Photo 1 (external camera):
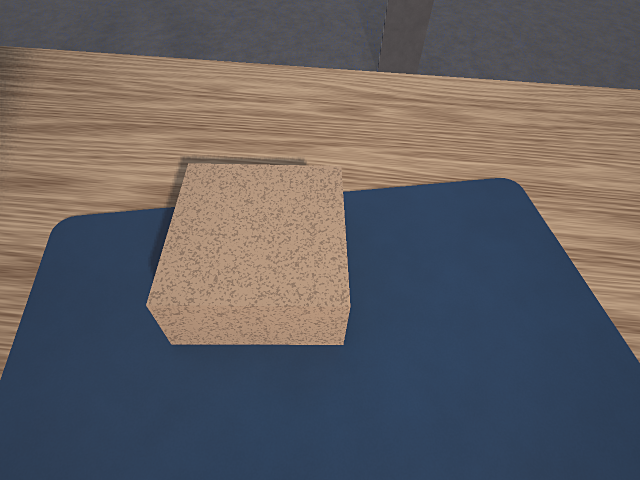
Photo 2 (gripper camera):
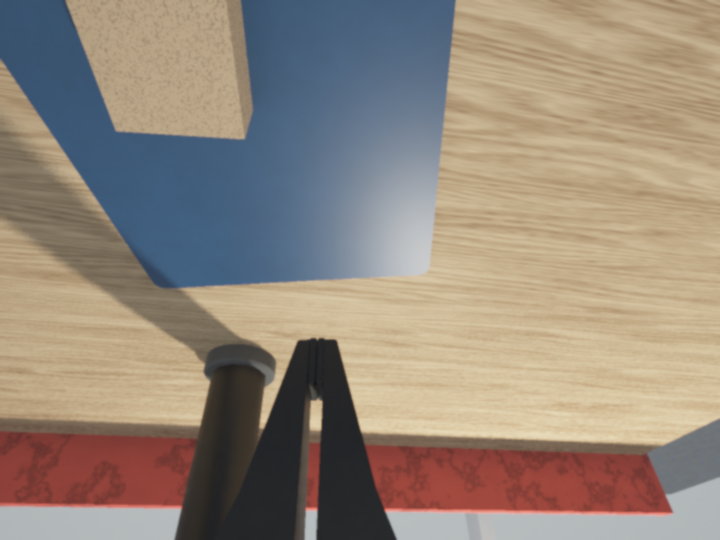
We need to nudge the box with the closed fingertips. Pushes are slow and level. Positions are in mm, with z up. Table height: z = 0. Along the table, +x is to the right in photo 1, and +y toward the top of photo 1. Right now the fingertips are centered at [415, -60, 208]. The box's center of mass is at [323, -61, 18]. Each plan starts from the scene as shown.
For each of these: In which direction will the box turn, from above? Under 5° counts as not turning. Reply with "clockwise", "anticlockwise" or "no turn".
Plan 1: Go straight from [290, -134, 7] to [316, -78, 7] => no turn
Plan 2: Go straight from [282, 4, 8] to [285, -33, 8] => anticlockwise
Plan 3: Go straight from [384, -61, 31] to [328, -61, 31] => no turn
